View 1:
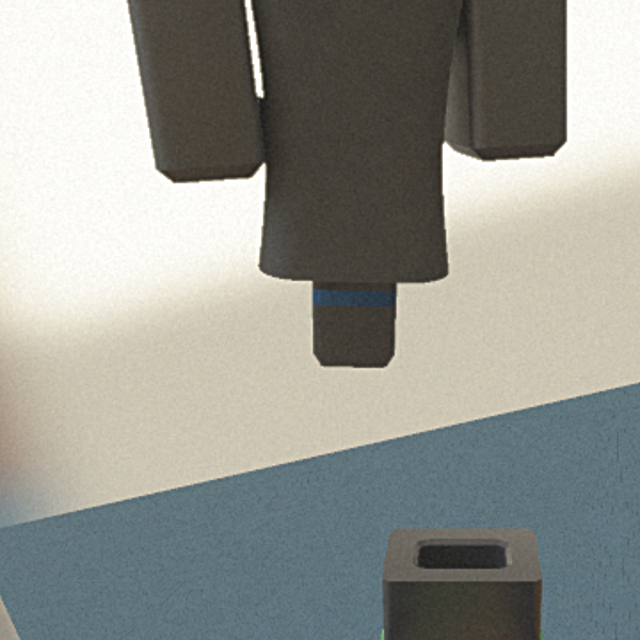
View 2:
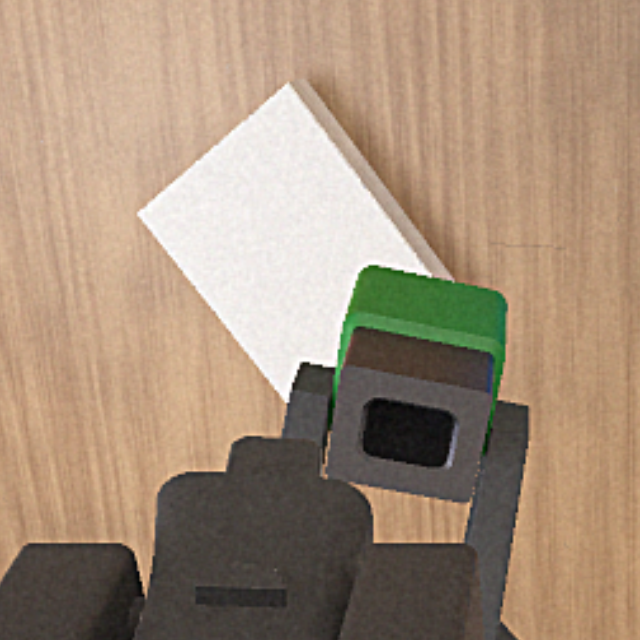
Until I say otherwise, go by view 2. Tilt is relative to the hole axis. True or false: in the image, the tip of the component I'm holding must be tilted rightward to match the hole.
True
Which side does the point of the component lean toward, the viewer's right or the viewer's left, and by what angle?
The viewer's left, 5°
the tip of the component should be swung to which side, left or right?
right
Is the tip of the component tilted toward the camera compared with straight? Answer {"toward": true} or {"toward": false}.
{"toward": true}
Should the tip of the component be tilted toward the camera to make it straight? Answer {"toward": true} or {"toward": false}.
{"toward": false}
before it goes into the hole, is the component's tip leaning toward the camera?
yes
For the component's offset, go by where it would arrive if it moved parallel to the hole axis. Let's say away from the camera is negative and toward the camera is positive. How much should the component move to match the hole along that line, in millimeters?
-5 mm
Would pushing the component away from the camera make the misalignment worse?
No
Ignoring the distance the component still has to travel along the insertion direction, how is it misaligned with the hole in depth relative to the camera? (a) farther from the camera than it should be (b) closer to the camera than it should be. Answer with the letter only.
b
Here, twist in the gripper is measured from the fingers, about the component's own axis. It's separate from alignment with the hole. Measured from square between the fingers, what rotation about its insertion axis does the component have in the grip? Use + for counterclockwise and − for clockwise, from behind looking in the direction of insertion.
-7°
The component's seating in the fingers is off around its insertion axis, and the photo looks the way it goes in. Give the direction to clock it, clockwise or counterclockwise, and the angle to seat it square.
counterclockwise, 7°
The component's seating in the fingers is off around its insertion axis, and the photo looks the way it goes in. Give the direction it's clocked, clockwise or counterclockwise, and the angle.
clockwise, 7°
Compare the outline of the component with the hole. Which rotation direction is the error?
Counterclockwise
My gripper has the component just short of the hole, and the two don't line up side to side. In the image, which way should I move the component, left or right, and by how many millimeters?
Right, 14 mm
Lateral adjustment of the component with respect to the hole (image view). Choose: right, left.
Right
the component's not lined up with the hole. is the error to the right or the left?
to the left
